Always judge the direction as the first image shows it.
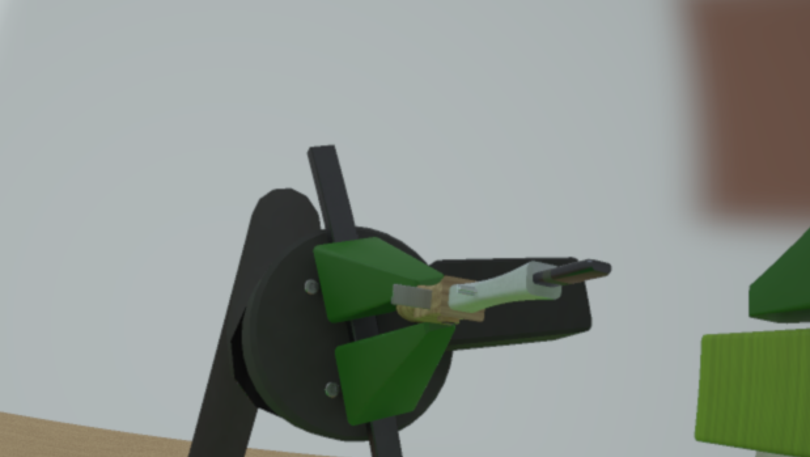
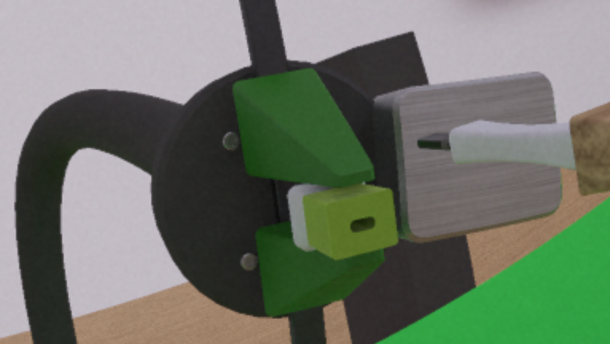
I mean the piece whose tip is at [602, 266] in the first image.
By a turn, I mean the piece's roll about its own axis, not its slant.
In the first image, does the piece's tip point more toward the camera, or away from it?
Toward

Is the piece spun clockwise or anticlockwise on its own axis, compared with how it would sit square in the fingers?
Clockwise

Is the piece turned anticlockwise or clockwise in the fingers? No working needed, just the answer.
Clockwise
